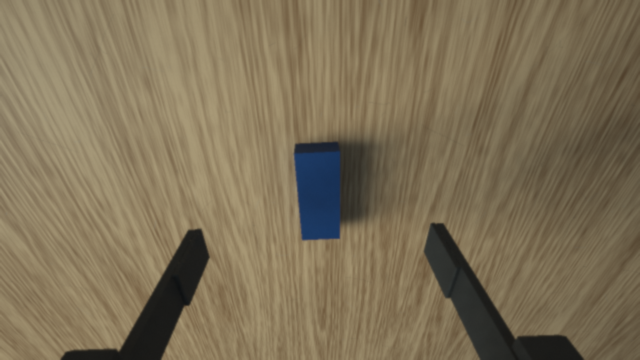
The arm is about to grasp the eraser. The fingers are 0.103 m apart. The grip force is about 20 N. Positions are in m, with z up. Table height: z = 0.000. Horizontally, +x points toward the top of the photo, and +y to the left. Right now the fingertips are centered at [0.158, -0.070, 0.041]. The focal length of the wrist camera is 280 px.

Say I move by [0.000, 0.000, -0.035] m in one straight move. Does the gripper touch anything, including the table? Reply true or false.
false

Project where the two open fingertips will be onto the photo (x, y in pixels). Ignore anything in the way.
[226, 199] and [405, 195]

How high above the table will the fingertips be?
0.006 m

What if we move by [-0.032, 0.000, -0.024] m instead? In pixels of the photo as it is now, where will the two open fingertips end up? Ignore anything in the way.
[230, 254] and [401, 249]

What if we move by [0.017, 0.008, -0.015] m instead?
[191, 195] and [405, 190]

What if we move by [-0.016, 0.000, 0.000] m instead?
[213, 266] and [420, 261]
